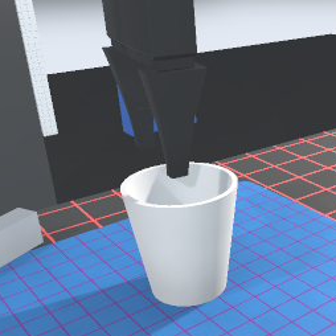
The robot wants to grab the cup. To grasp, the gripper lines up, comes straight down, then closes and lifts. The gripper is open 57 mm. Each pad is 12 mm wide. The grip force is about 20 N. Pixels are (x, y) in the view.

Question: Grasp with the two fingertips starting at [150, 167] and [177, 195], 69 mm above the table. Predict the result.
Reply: It's held firmly, and lifts cleanly.
